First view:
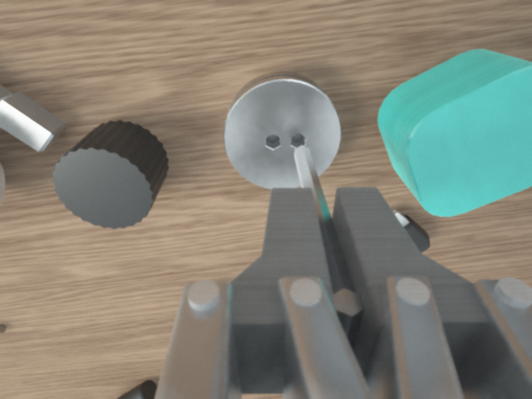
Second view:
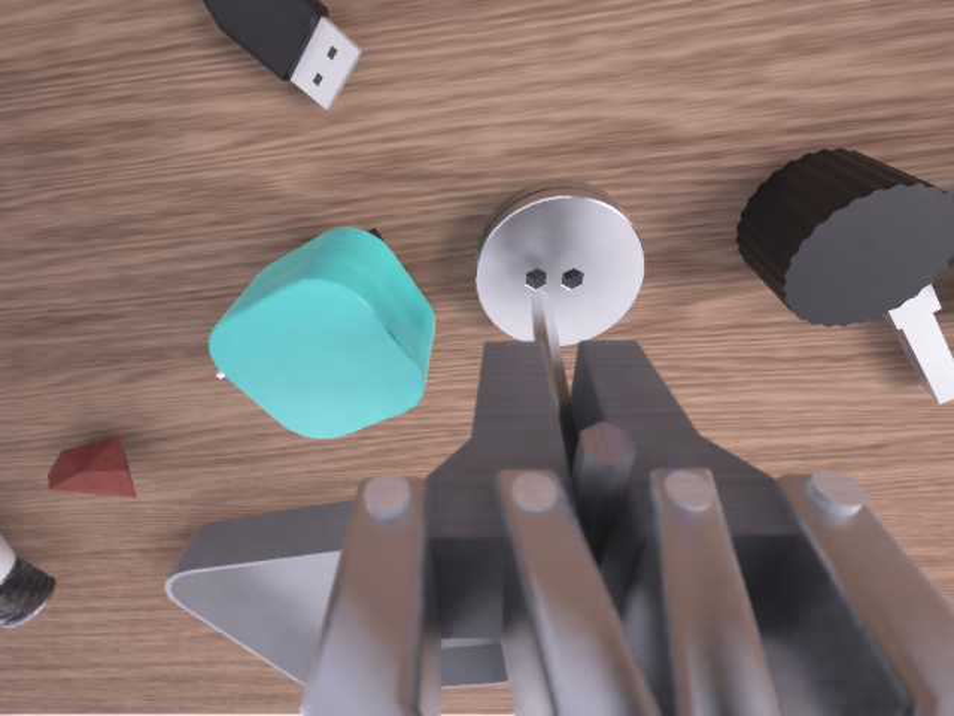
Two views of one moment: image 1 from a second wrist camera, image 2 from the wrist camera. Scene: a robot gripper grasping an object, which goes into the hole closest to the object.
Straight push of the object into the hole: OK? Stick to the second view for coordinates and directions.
Yes. It's lined up and straight, so guide it straight in.
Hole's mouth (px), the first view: [298, 141]
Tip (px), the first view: [301, 152]
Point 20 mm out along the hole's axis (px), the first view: [305, 166]
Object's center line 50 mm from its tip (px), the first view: [329, 252]
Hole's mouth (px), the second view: [536, 279]
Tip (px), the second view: [539, 298]
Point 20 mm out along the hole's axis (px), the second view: [542, 322]
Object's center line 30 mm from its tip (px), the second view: [551, 380]
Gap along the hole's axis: 9.6 mm
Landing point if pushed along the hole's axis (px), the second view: [536, 279]
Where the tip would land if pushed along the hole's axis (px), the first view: [298, 141]
